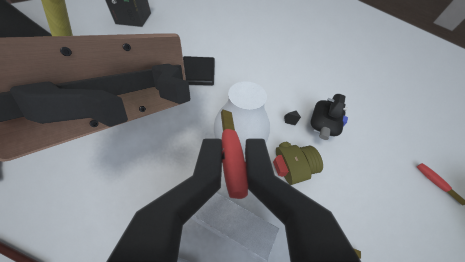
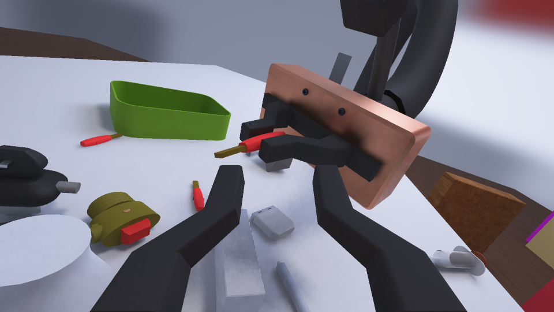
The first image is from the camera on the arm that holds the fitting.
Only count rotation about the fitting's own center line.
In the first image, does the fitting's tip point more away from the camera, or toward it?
away
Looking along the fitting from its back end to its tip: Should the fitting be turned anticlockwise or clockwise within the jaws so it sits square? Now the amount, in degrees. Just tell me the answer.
anticlockwise, 29°
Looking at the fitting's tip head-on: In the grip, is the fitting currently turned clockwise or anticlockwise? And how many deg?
anticlockwise, 29°
